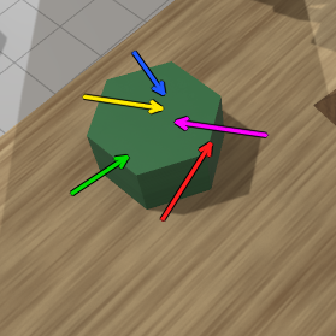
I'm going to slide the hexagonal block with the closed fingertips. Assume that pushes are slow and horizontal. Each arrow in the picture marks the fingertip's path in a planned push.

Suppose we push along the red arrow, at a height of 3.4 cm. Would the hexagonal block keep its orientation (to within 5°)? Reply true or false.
false
